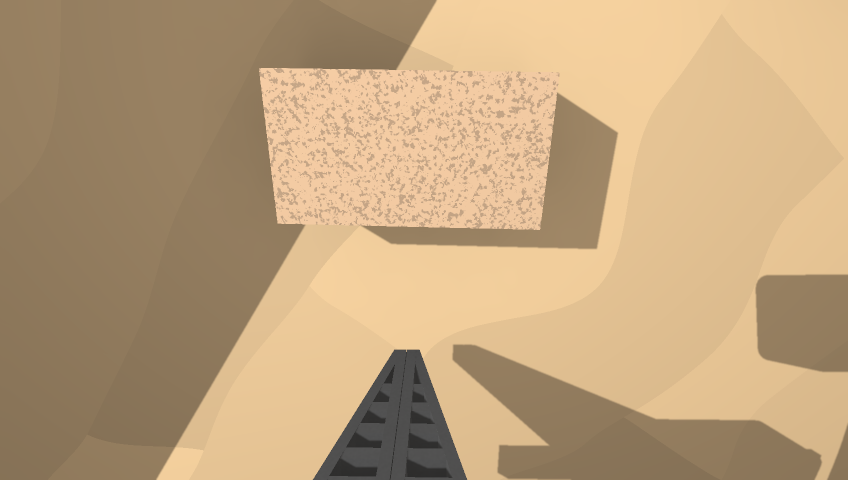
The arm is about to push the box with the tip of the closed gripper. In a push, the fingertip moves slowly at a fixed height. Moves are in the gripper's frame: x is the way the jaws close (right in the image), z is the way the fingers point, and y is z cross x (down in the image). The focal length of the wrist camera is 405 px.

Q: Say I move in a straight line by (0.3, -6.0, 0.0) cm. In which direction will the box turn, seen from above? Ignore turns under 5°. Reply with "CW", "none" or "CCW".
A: none
